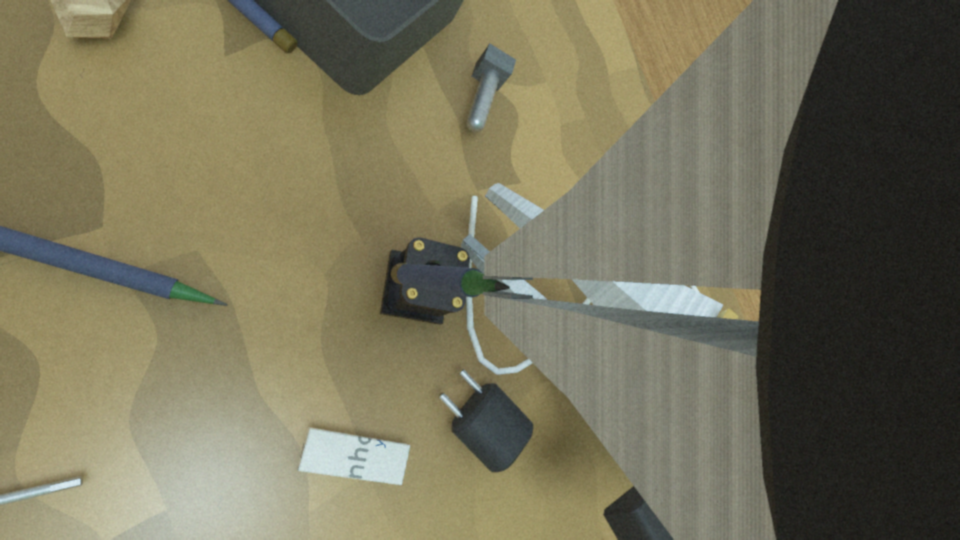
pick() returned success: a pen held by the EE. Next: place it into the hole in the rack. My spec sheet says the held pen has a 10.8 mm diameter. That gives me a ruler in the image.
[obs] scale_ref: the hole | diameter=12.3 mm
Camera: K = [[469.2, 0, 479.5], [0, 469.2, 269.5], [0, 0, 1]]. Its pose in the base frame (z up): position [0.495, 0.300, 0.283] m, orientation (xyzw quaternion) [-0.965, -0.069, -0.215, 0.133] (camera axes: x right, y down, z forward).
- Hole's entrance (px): (435, 272)
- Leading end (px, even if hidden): (400, 273)
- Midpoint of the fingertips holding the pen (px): (492, 285)
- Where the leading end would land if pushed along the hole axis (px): (396, 276)
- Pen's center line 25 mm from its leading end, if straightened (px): (415, 262)
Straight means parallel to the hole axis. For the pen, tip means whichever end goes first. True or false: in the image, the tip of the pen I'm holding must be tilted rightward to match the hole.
True
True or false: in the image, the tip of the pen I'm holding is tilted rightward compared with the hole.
False
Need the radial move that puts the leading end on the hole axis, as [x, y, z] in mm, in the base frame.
[21.6, 6.6, 0.0]
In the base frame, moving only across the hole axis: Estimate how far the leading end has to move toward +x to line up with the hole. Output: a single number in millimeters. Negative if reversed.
22
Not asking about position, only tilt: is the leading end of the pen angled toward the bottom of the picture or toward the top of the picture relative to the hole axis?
Up
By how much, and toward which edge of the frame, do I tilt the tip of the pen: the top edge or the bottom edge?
15° toward the bottom edge
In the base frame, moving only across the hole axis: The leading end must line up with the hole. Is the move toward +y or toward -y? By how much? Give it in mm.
+y, 7 mm
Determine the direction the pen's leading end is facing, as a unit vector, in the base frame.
[-0.07, 0.25, -0.97]
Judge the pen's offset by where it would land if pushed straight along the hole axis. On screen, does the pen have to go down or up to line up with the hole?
Up
